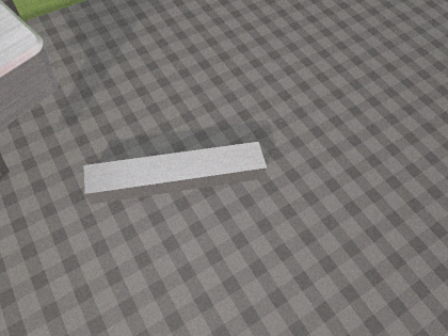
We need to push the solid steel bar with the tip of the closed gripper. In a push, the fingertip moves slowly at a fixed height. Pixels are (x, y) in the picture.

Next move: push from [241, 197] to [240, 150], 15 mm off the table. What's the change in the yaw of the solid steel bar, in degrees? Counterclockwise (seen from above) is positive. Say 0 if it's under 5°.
19

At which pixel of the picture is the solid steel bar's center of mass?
[175, 172]

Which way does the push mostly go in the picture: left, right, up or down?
up
